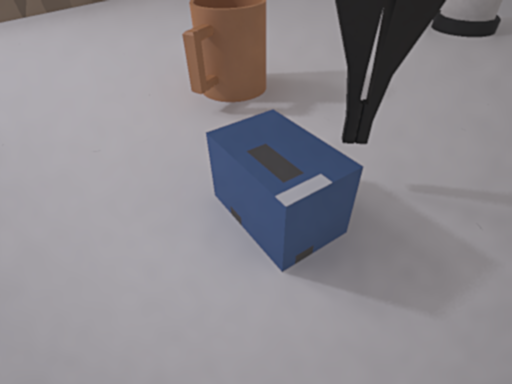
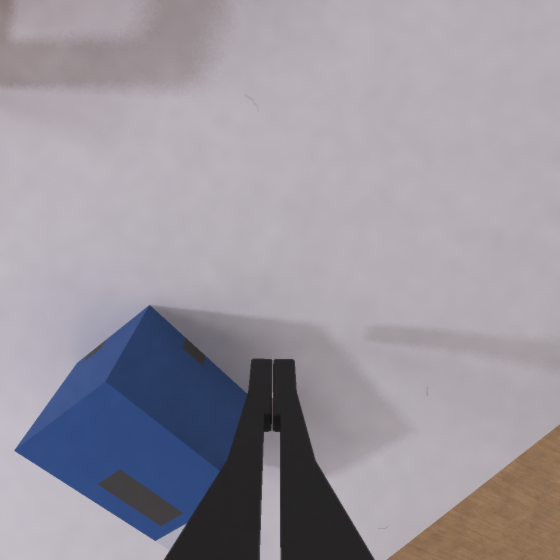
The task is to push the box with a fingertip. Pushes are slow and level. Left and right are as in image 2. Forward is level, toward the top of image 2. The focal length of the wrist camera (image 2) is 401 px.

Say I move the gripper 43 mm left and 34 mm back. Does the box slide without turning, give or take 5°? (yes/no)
yes

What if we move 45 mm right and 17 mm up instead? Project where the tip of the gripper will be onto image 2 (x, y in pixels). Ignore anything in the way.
[409, 399]

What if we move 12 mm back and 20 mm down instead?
[273, 360]
